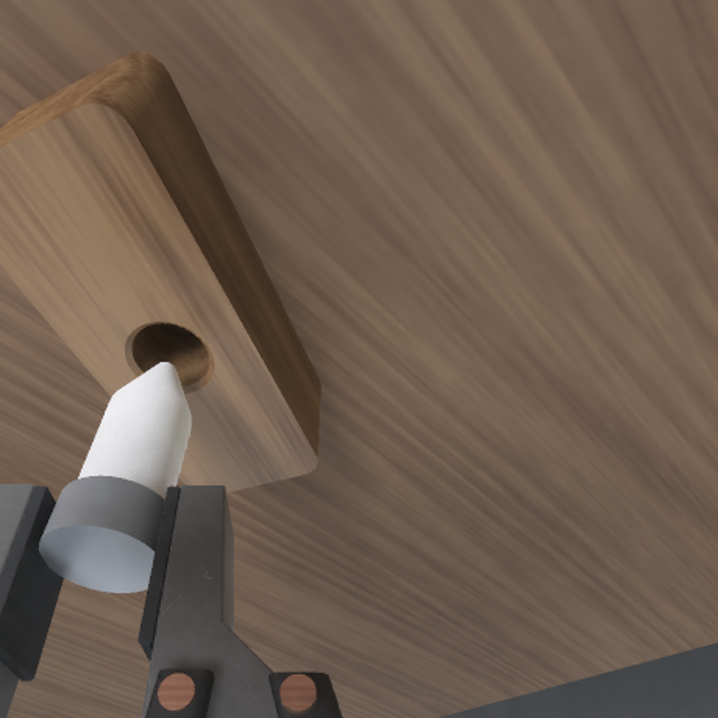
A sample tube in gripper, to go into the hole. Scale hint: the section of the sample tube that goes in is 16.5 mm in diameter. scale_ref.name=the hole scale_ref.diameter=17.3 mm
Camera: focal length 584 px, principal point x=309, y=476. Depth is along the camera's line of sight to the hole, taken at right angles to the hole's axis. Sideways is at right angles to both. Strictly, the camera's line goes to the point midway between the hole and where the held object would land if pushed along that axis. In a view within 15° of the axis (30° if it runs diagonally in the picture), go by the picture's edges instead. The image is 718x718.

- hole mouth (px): x=169, y=360
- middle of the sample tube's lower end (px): x=166, y=369
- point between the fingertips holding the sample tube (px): x=119, y=511
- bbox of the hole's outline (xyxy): [130, 326, 208, 389]
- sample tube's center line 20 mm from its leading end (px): x=145, y=434
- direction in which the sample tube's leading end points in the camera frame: [0.05, -0.75, 0.66]
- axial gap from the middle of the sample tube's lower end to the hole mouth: 3.3 mm
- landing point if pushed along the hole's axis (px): x=169, y=360
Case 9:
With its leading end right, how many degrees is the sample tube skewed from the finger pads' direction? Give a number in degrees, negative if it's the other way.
3
